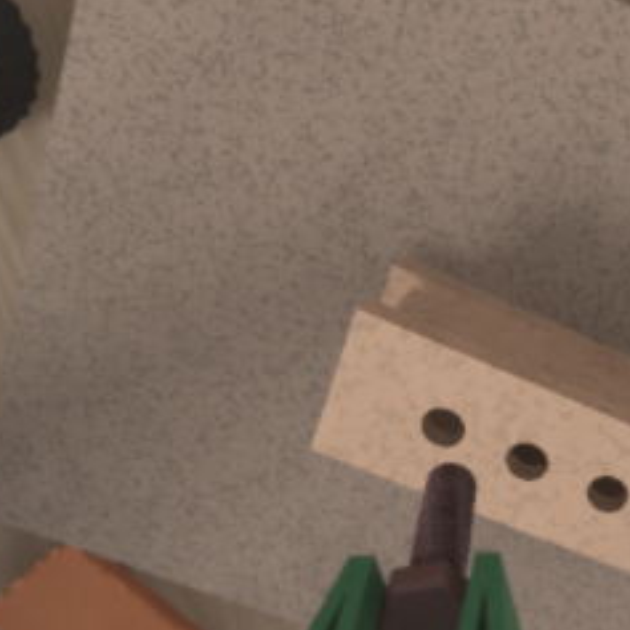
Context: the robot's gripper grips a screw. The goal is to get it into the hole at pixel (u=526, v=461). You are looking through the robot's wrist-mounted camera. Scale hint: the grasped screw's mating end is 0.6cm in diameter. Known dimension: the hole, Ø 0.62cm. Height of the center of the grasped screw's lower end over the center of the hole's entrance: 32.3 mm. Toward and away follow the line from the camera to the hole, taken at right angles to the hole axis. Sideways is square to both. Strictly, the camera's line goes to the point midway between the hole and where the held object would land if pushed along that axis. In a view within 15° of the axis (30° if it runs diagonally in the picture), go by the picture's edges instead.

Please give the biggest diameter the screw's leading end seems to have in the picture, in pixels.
50 px

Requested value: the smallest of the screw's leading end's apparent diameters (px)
42 px

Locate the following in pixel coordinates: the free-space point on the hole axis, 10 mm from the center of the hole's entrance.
(516, 490)

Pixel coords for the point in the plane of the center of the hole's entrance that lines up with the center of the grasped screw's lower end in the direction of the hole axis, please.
(496, 387)

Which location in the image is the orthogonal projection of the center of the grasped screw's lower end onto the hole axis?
(488, 566)

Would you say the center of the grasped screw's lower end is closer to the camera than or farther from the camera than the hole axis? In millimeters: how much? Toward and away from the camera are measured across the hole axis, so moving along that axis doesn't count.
closer, 9 mm

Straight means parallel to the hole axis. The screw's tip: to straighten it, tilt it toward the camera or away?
Toward, by 4°.

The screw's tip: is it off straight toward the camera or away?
Away, by 4°.

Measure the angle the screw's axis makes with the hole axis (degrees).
7 deg
